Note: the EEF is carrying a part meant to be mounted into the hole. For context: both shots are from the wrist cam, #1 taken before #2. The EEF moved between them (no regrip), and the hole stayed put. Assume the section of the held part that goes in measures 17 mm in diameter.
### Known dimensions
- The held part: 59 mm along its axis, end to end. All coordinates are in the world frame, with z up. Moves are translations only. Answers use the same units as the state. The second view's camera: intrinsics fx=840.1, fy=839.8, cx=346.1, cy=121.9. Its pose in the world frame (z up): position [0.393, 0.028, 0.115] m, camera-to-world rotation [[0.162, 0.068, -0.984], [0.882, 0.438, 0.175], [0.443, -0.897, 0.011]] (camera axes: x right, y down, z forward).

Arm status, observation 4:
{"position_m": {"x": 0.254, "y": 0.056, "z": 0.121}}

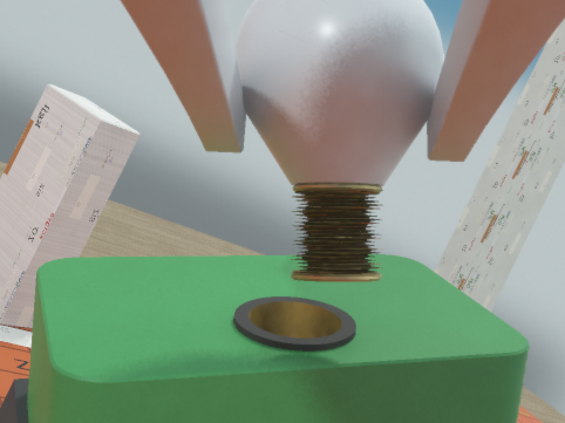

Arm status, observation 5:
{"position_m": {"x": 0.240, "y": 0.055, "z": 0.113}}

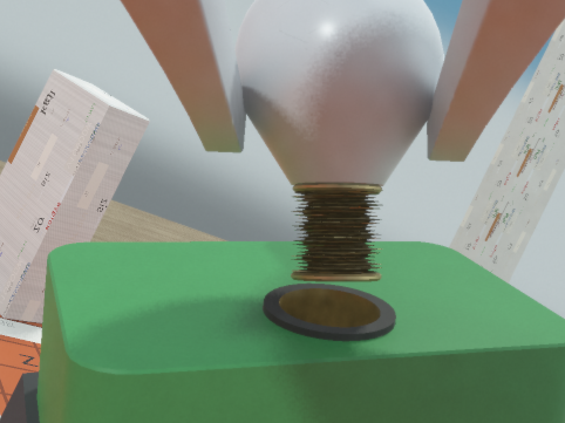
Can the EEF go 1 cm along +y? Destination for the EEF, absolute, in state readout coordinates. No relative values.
{"x": 0.240, "y": 0.065, "z": 0.113}
